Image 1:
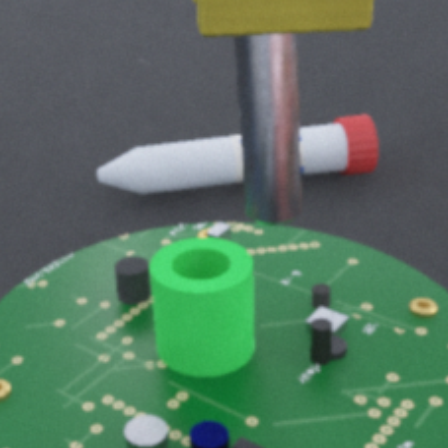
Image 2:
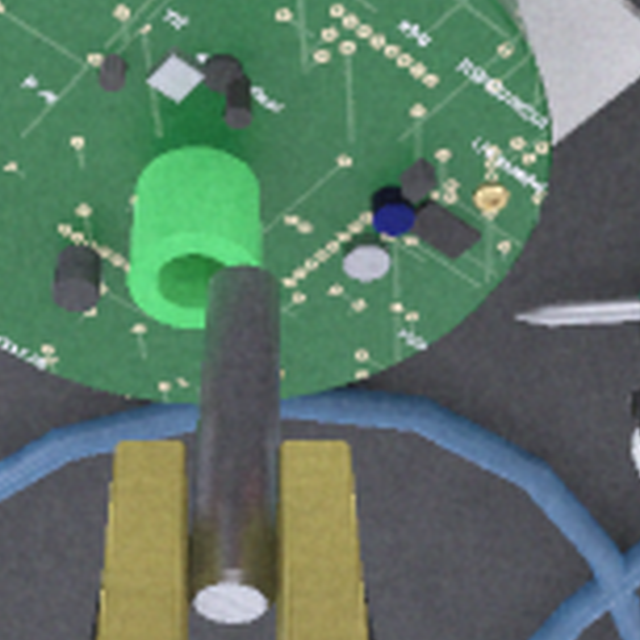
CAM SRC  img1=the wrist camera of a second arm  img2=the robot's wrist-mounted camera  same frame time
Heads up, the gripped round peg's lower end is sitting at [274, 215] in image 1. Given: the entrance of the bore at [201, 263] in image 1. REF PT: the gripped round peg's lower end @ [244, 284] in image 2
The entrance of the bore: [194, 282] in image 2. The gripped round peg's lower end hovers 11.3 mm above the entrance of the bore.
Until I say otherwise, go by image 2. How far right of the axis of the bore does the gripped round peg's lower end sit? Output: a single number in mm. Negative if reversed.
6
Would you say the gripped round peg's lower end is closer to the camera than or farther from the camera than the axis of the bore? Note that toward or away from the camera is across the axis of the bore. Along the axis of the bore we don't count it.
closer
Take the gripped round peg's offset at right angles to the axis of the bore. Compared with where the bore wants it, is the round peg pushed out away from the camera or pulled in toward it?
Pulled in
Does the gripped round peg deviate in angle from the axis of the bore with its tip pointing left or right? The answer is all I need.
right
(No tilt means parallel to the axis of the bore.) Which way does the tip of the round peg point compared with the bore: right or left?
Right
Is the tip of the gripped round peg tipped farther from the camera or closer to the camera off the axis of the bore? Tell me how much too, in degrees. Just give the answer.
2° closer
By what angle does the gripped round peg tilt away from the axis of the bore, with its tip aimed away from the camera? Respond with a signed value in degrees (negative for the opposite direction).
-2
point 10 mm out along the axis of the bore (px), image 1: [198, 209]
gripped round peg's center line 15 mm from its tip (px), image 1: [269, 120]
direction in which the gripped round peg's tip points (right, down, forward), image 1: [0.14, 0.88, 0.45]
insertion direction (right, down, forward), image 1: [0.10, 0.87, 0.48]
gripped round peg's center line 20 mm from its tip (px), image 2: [238, 432]
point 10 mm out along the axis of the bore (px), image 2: [192, 342]
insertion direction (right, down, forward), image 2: [0.00, -0.60, 0.80]
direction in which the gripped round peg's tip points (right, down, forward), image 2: [0.04, -0.63, 0.77]
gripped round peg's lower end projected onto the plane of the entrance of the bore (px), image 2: [243, 216]
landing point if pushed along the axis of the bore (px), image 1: [274, 279]
